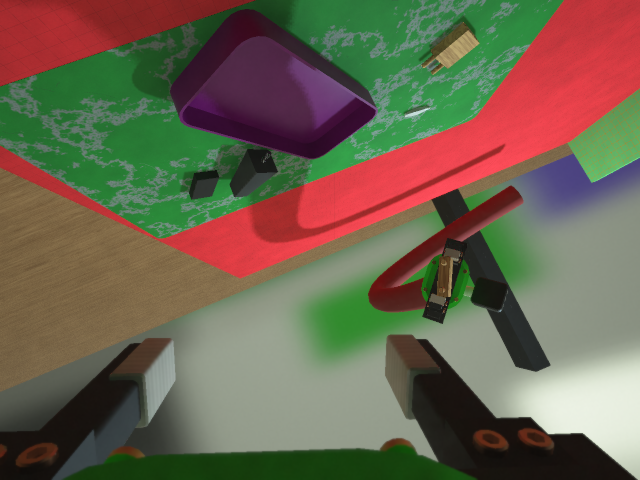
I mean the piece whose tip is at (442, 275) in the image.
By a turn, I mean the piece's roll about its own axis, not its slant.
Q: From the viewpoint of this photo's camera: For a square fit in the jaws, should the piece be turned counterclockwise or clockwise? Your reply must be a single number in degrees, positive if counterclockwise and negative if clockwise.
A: -13
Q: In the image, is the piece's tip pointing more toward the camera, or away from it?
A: toward
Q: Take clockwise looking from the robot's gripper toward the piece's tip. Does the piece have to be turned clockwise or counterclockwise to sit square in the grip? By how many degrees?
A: 13° counterclockwise
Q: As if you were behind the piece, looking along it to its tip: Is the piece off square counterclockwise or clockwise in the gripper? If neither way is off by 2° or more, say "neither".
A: clockwise
